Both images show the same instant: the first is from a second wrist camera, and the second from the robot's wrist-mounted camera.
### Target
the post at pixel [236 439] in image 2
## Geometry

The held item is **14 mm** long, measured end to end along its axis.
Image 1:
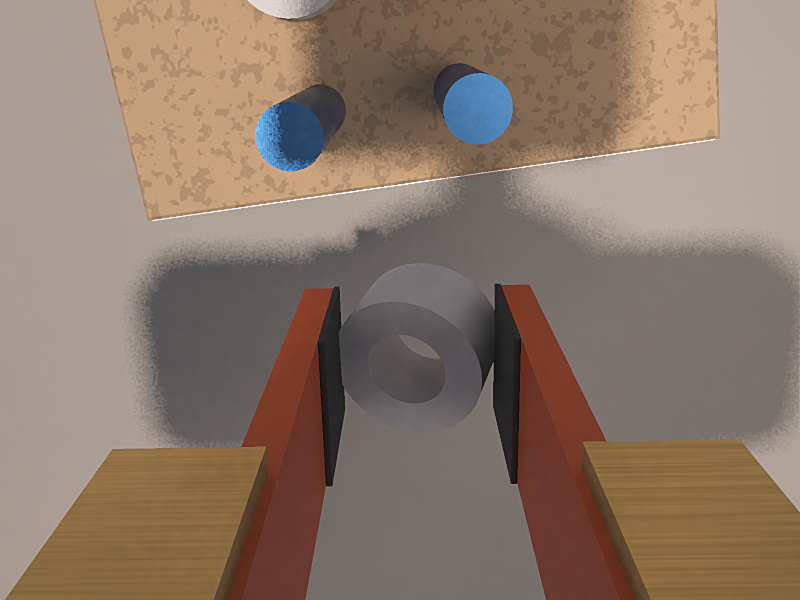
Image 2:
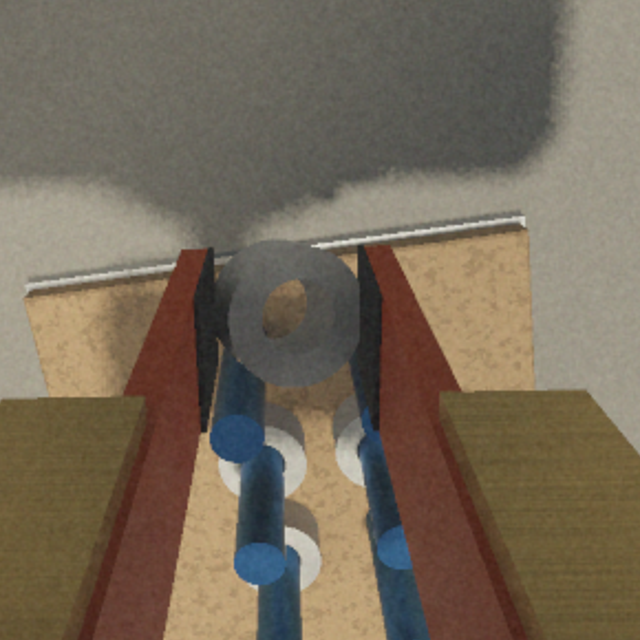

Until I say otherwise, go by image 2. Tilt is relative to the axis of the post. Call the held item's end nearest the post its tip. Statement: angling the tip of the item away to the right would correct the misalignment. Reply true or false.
true

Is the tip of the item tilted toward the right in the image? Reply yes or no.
no

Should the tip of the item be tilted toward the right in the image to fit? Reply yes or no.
yes

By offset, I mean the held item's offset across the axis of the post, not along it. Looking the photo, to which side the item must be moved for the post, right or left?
Left

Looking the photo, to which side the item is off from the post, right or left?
Right

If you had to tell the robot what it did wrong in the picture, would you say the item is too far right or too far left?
I'd say it's too far right.

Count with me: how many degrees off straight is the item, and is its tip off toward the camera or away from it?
13 degrees, away from the camera.

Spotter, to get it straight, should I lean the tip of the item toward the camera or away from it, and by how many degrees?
Toward the camera, 13°

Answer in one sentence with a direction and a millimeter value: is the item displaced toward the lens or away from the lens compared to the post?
It is displaced 36.9 mm toward the lens.

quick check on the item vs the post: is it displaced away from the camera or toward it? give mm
toward the camera, 36.9 mm

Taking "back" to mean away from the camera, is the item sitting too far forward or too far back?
too far forward
